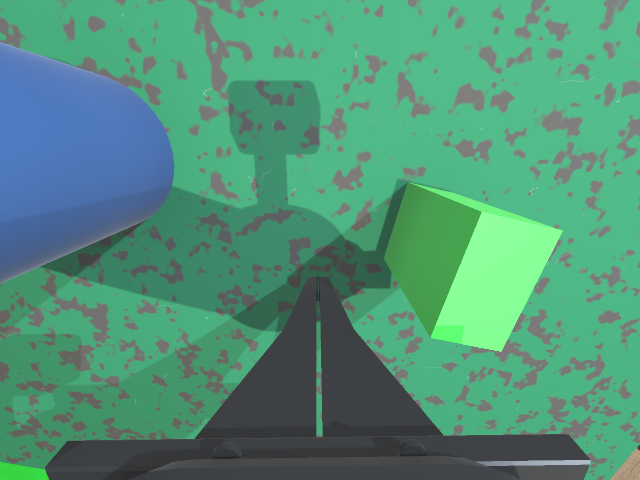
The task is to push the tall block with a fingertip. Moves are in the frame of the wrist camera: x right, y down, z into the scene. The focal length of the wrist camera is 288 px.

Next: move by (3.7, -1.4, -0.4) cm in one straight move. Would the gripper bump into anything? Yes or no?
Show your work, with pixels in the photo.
Path of the gripper's tip: (318, 280) to (390, 254)
Height above the table: 1.5 cm to 1.5 cm
After 2.3 cm, a finger hits the tall block at (431, 337).
Answer: Yes

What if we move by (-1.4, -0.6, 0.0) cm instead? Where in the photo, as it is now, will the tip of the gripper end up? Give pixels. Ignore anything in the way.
(292, 268)

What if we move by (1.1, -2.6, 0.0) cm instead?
(338, 231)
